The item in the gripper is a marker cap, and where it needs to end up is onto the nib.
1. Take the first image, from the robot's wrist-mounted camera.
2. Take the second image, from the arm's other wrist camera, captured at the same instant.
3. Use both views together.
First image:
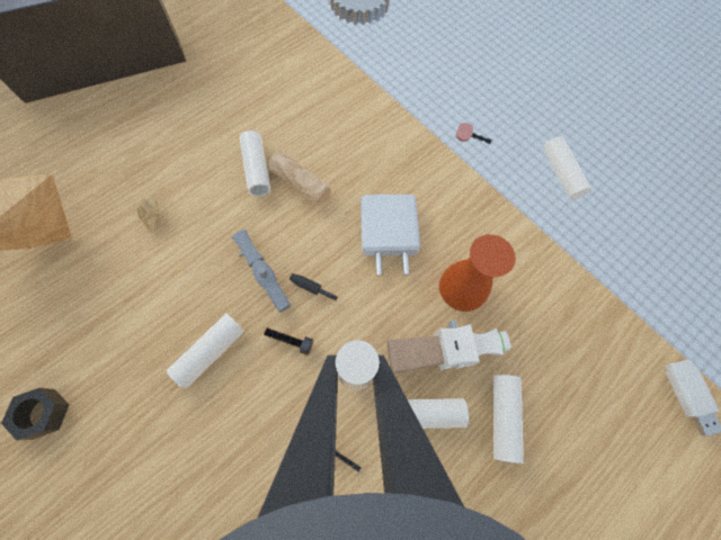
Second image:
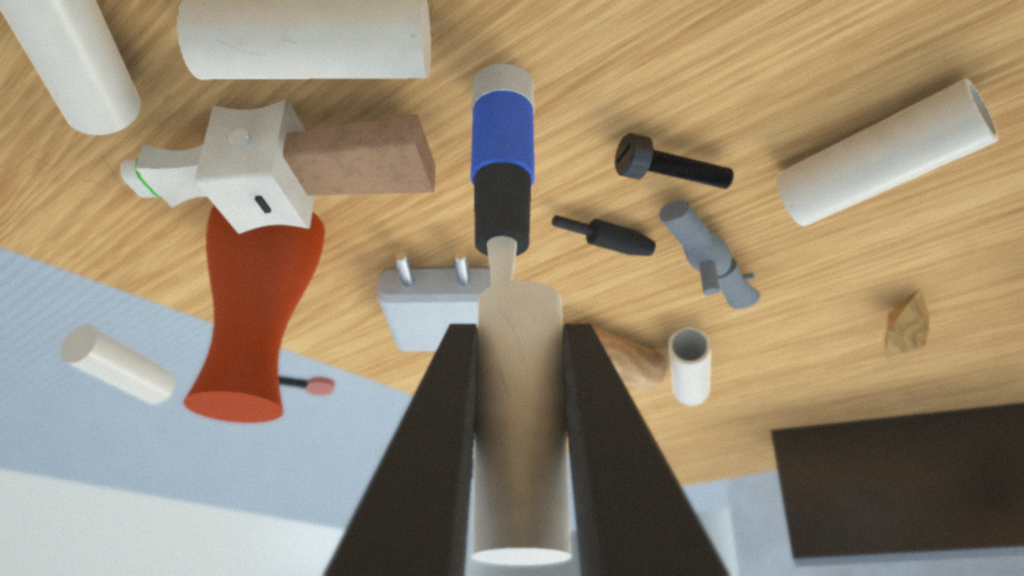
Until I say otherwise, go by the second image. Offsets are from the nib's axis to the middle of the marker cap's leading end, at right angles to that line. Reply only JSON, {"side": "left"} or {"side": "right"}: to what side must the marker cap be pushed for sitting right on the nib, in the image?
{"side": "left"}
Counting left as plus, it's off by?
-4 mm
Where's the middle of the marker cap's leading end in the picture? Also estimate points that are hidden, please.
[519, 300]
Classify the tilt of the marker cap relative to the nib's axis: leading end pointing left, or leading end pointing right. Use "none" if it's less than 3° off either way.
none
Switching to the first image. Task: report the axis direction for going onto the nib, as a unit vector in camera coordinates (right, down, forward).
[-0.03, 0.35, 0.94]
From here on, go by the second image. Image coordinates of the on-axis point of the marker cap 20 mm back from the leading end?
[520, 395]
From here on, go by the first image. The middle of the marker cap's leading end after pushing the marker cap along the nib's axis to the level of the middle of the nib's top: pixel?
[354, 374]
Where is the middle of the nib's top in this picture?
[362, 367]
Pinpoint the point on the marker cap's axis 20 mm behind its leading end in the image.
[355, 369]
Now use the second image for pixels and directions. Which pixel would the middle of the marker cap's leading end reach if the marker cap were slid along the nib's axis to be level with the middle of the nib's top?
[519, 283]
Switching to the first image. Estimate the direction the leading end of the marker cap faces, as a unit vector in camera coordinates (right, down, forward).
[-0.03, 0.34, 0.94]
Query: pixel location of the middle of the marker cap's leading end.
[355, 373]
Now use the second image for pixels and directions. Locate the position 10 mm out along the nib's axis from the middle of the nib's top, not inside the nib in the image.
[501, 334]
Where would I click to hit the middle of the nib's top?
[501, 290]
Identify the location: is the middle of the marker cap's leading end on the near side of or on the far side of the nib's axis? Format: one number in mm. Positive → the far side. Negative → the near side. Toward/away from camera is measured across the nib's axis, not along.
-3
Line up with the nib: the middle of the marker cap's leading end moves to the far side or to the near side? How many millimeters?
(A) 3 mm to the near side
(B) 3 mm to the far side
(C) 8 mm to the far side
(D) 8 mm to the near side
B
